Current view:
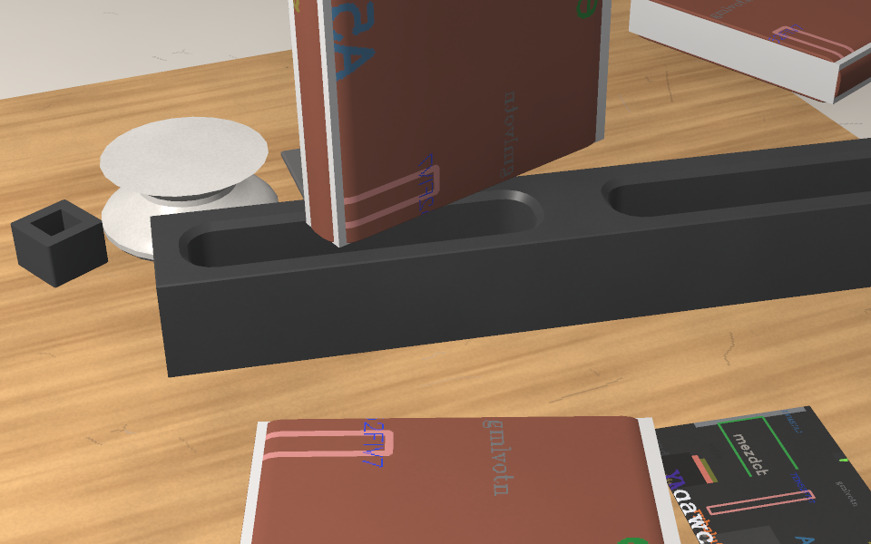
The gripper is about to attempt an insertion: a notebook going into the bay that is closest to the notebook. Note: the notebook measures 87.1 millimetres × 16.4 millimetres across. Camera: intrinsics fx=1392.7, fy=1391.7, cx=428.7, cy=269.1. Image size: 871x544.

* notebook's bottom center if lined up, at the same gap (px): [363, 207]
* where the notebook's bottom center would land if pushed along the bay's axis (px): [460, 198]
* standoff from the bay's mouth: 5.5 mm
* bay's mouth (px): [364, 226]

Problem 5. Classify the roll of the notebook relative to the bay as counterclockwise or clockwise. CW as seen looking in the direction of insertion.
counterclockwise
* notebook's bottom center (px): [460, 179]

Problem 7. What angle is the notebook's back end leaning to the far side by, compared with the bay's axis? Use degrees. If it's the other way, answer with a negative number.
0

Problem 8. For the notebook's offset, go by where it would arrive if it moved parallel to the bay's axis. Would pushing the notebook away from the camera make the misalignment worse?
Yes

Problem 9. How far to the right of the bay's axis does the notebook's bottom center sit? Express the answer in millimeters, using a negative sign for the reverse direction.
24.6

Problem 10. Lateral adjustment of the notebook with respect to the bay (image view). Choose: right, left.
Left
